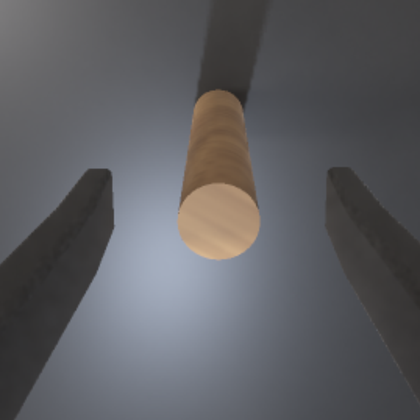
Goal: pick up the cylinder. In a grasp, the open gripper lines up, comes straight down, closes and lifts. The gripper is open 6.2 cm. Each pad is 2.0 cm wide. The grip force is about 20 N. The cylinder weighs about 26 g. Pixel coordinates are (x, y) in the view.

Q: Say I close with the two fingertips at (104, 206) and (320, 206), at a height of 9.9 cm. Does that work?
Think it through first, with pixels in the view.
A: Way in: clear.
The fingers overlap it by 0.3 cm from their tips.
Width at the pads: 2.2 cm
Once gripped, the pads press on it head-on.
Weight: about 26 g
Center of mass: (218, 154), 0.2 cm horizontally from the middle of where it's gripped
The pads can hold that.
Answer: Yes
